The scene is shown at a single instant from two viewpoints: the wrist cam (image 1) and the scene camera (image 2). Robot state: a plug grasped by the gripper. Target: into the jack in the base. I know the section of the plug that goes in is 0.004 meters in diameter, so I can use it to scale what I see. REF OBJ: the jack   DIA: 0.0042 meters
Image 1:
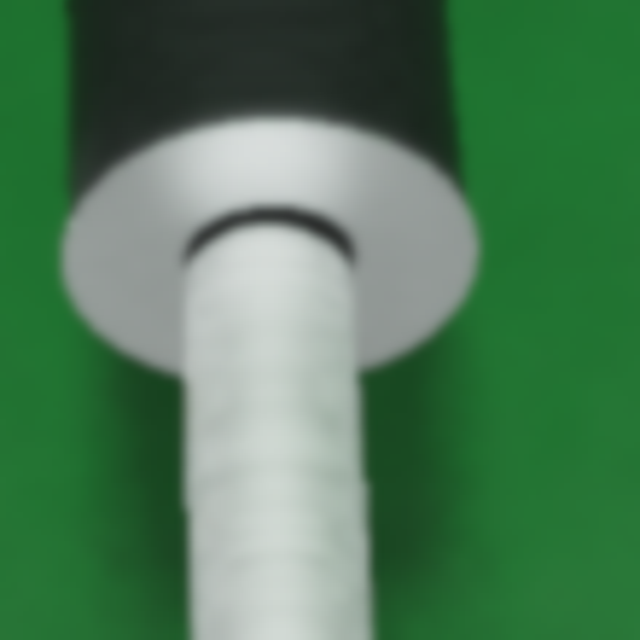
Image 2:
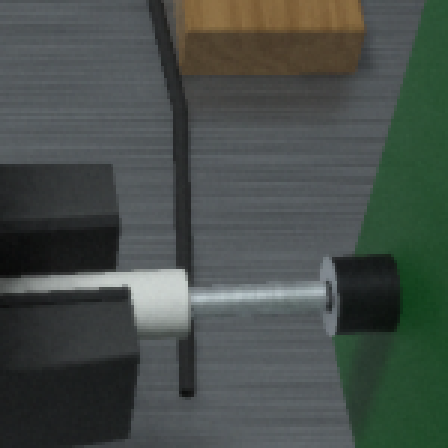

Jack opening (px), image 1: [269, 256]
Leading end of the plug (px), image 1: [266, 261]
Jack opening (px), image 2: [328, 296]
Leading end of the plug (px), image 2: [327, 295]
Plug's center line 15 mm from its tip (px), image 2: [208, 302]
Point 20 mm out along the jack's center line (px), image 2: [170, 306]
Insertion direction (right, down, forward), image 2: [1.00, -0.06, 0.04]
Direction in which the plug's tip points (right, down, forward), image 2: [1.00, -0.05, 0.03]
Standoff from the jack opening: 0 mm
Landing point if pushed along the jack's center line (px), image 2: [328, 295]
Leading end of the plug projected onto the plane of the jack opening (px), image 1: [266, 256]
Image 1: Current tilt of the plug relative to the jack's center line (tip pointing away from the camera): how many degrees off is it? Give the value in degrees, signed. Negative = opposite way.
0.0
